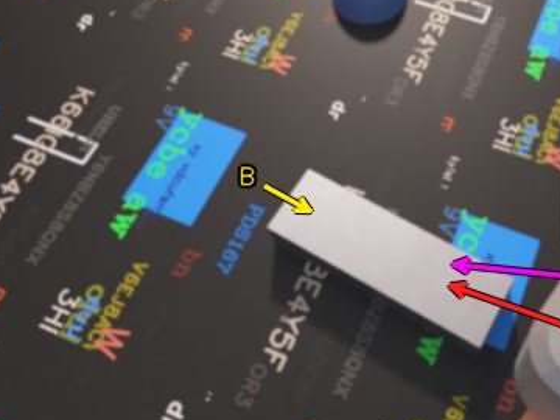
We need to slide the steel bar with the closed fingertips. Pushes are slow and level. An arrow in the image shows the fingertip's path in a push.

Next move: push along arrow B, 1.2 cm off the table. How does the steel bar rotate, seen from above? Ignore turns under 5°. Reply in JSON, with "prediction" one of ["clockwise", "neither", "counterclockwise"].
{"prediction": "neither"}
